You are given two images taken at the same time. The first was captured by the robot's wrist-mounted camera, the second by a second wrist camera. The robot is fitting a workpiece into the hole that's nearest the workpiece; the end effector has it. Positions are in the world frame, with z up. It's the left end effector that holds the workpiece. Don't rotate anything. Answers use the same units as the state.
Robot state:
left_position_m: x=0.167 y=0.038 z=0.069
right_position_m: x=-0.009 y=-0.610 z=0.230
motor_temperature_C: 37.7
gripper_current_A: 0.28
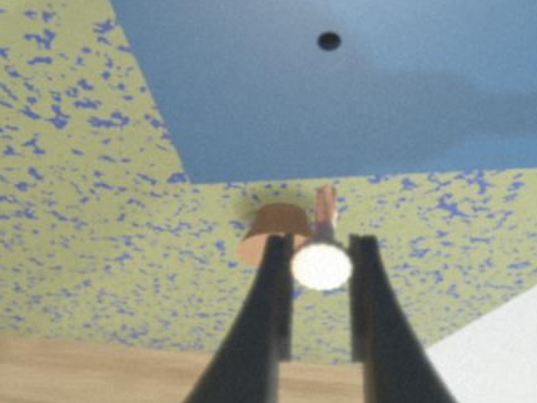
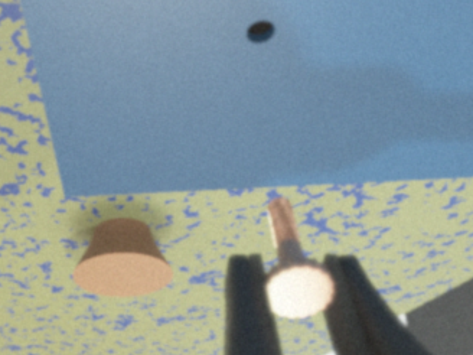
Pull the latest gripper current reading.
0.28 A

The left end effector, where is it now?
x=0.167 y=0.038 z=0.069
